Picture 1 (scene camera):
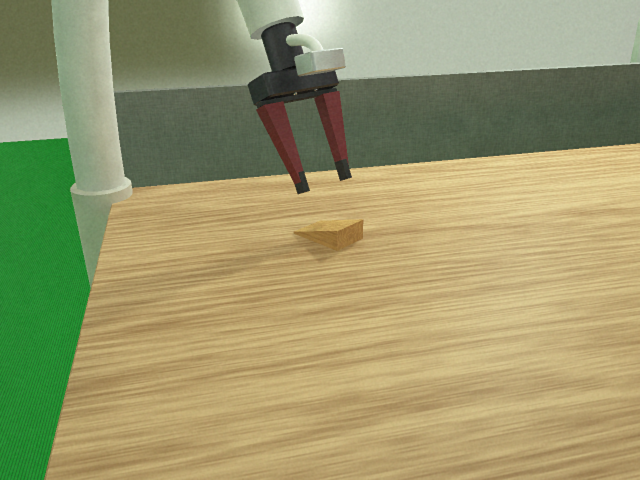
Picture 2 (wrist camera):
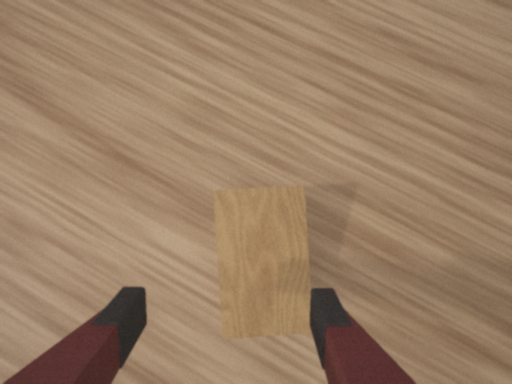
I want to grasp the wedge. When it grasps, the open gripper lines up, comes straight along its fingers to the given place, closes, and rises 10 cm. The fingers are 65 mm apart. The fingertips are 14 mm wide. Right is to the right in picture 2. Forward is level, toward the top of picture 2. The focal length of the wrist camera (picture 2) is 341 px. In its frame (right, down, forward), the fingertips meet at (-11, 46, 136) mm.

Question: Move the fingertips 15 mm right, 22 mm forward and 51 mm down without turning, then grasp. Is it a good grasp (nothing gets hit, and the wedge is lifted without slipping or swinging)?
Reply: Yes

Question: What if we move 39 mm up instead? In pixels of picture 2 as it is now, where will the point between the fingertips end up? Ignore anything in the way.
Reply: (218, 314)

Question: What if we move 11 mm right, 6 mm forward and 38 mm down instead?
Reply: (255, 289)

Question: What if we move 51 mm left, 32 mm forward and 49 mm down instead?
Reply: (145, 241)
